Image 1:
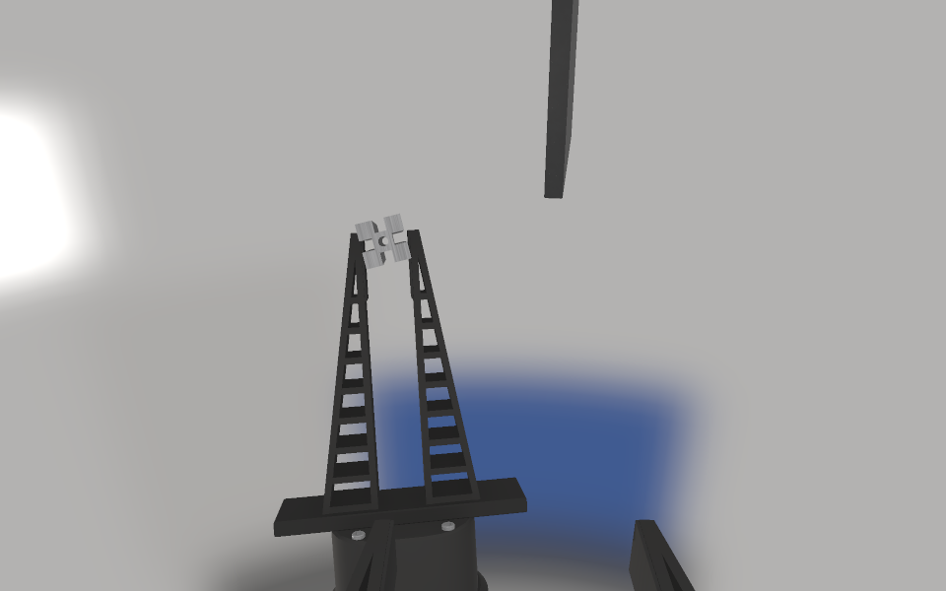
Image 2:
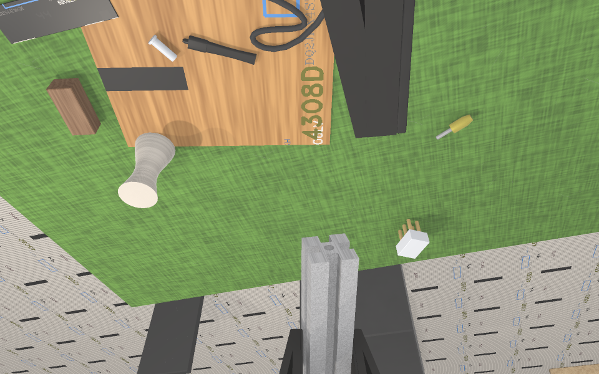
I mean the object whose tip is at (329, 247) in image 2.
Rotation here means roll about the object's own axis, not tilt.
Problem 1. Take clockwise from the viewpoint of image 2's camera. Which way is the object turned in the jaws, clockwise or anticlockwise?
anticlockwise
